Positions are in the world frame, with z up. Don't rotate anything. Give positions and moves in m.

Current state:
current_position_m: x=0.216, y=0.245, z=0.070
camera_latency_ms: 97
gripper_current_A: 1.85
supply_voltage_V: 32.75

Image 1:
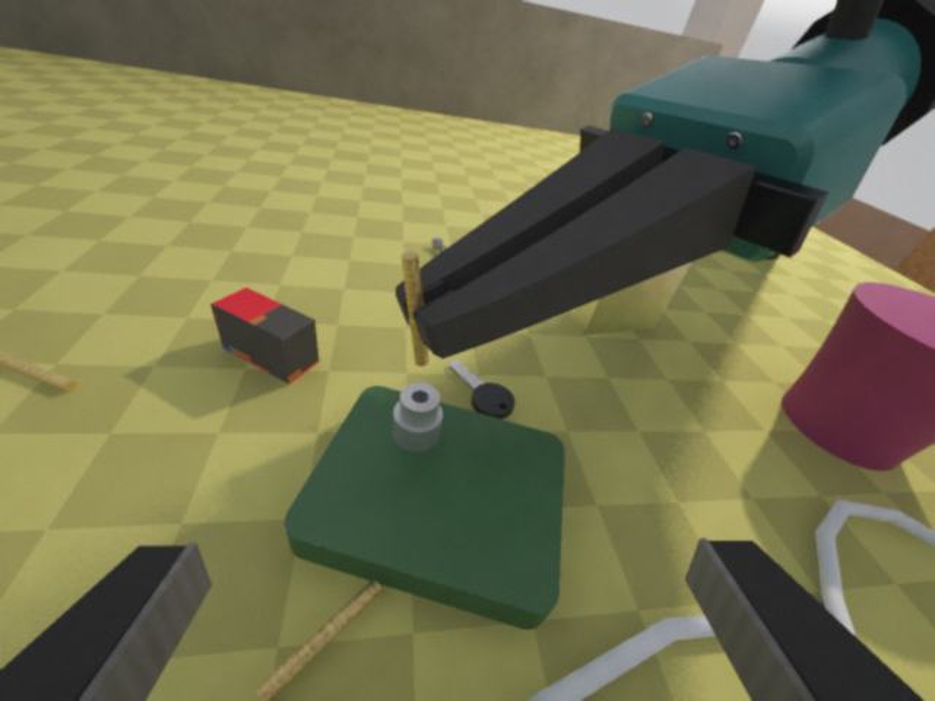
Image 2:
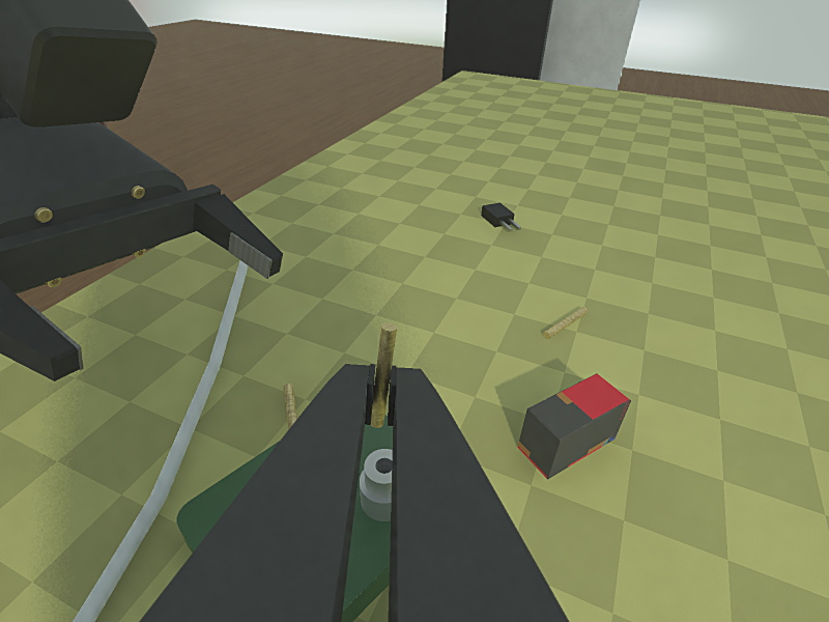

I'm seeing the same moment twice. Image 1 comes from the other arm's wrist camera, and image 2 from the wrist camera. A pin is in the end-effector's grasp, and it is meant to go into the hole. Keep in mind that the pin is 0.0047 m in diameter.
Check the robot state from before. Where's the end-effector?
x=0.216, y=0.245, z=0.070
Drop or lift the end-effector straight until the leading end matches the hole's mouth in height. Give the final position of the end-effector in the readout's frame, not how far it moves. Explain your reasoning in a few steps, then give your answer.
Now at x=0.216, y=0.245, z=0.070
Move by x=0.000, y=0.000, z=-0.020
x: 0.216 + 0.000 = 0.216
y: 0.245 + 0.000 = 0.245
z: 0.070 - 0.020 = 0.050
Final answer: x=0.216, y=0.245, z=0.050
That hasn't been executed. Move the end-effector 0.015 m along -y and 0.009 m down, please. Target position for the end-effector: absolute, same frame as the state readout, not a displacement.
x=0.216, y=0.230, z=0.061
